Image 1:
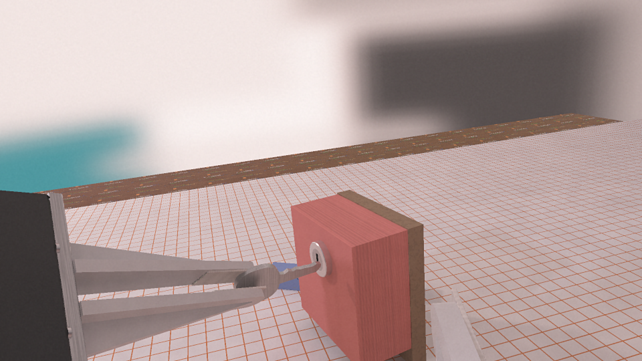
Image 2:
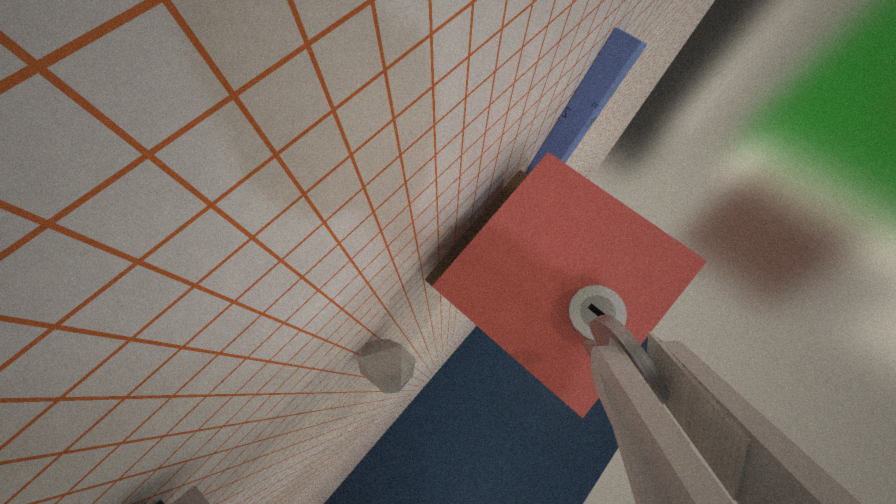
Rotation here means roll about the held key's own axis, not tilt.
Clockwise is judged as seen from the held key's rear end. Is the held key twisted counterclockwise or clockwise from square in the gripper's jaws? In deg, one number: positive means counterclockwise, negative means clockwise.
24.4

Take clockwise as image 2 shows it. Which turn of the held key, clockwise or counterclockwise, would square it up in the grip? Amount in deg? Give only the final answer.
clockwise, 24.4 deg

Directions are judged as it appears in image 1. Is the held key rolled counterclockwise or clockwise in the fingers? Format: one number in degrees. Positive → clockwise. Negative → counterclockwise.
-24.4

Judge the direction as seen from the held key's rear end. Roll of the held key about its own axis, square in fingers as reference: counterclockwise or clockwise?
counterclockwise
